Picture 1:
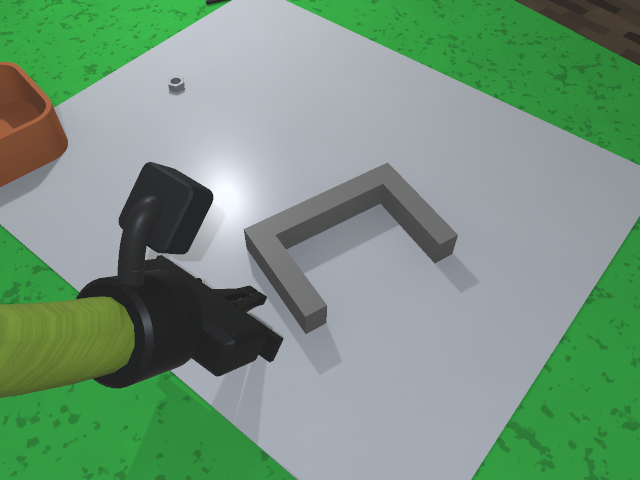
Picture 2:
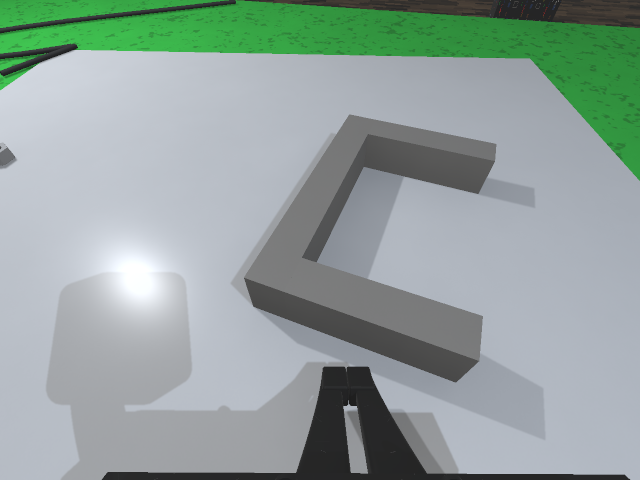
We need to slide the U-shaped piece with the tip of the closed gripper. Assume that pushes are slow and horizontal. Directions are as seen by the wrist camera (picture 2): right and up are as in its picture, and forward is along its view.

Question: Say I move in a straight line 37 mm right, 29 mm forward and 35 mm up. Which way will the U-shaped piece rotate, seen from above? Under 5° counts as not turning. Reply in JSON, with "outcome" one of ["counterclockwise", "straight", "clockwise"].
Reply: {"outcome": "counterclockwise"}

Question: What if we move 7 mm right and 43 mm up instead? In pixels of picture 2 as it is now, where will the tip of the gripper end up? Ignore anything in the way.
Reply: (363, 265)

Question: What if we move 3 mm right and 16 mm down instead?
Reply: (353, 416)

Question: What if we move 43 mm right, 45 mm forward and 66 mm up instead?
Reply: (420, 216)

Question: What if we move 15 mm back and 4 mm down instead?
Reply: (349, 403)

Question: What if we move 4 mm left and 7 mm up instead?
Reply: (335, 356)
